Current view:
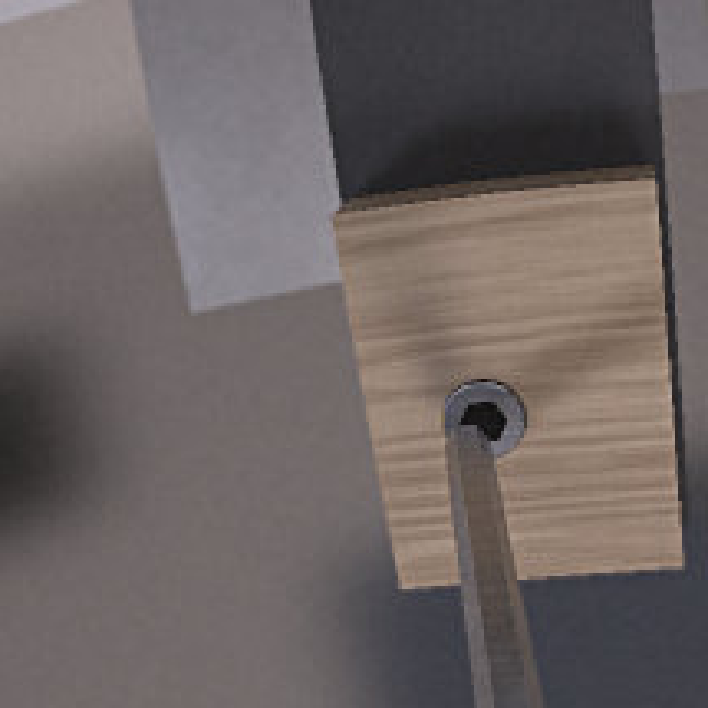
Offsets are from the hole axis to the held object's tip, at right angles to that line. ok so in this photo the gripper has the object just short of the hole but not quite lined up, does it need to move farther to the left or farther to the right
farther to the right

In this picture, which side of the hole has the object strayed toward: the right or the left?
It has strayed toward the left.

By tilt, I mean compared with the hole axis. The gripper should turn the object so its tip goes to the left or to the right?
So the tip goes to the right.

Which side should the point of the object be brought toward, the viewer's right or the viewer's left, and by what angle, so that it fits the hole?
The viewer's right, 10°

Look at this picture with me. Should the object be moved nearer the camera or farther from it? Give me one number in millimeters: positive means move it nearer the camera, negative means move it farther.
+2.4 mm

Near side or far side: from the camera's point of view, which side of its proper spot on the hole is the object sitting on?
Far side
